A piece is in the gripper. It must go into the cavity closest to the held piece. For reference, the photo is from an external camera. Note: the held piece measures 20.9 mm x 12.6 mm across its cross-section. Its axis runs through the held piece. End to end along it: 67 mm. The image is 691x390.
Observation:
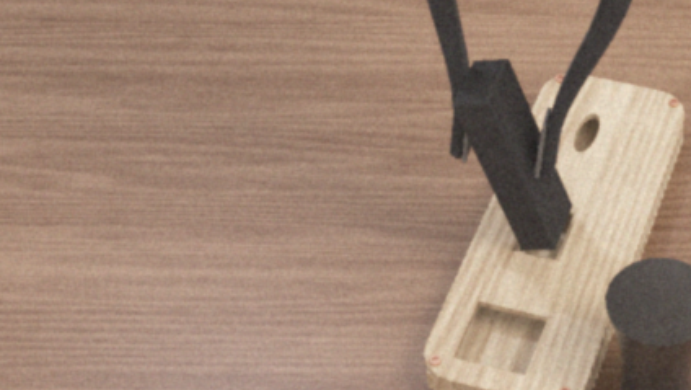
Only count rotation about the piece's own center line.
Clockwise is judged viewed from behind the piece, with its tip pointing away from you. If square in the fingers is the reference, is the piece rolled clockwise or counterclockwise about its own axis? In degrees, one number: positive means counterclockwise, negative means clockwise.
-7

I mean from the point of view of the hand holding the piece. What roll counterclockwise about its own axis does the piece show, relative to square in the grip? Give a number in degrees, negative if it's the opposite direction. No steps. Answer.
-7

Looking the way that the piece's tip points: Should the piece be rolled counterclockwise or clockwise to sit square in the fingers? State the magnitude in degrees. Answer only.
Counterclockwise, 7°
